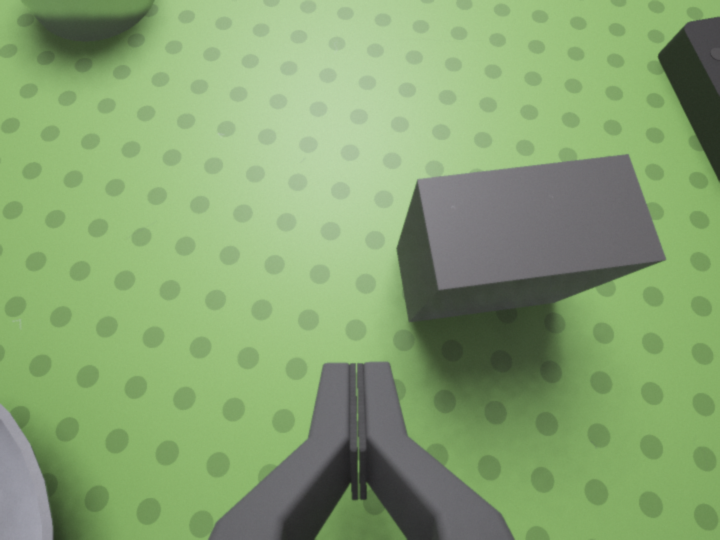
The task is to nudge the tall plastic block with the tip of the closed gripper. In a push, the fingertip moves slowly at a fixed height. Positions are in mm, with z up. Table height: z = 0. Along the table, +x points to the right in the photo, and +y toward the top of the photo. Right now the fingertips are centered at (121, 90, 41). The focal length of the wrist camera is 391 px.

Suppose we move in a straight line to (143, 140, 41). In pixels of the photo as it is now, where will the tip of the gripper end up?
(424, 231)

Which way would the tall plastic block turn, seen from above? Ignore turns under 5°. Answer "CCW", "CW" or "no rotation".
CW
